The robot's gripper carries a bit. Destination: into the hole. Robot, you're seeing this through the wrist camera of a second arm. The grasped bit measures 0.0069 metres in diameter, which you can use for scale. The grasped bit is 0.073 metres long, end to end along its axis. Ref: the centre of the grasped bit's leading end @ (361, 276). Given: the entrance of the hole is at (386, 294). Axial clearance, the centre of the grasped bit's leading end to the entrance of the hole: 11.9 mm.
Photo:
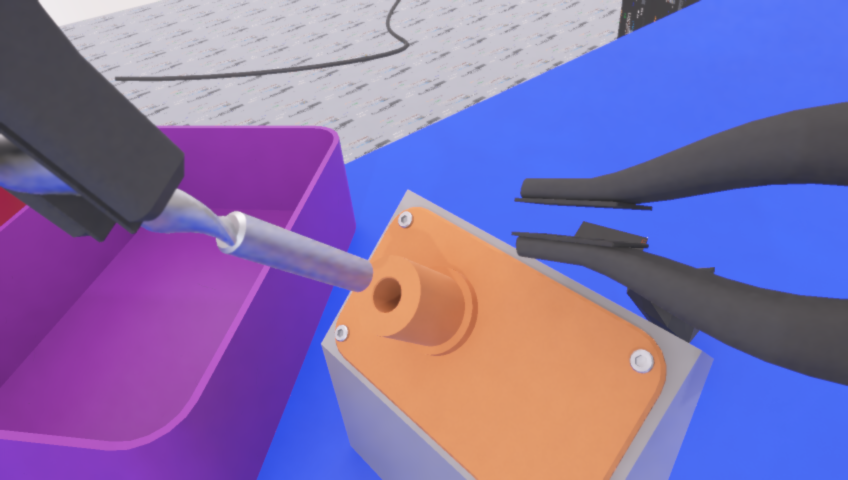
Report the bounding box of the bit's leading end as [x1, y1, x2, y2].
[351, 263, 372, 289]
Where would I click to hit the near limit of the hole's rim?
(399, 299)
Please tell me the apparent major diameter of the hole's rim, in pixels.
36 px
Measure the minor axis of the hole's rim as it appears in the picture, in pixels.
27 px
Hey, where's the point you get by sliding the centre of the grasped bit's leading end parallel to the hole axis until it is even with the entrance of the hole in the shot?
(396, 287)
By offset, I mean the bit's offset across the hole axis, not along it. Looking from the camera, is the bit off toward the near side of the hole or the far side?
Near side
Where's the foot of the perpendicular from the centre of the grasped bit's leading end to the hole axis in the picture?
(351, 284)
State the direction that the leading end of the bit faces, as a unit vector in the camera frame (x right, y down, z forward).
[0.55, 0.26, 0.79]
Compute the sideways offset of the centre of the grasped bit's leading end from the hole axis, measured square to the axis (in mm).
3 mm
